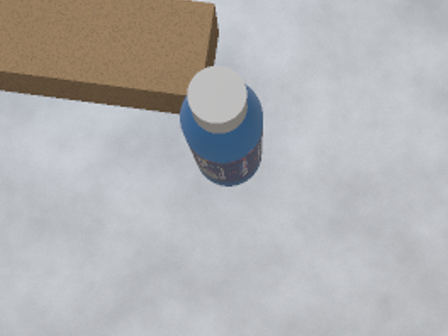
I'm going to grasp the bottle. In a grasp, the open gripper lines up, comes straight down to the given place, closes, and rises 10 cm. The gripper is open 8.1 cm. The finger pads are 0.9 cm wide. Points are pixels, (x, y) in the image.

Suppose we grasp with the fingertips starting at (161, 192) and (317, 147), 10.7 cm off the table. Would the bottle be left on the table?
Yes
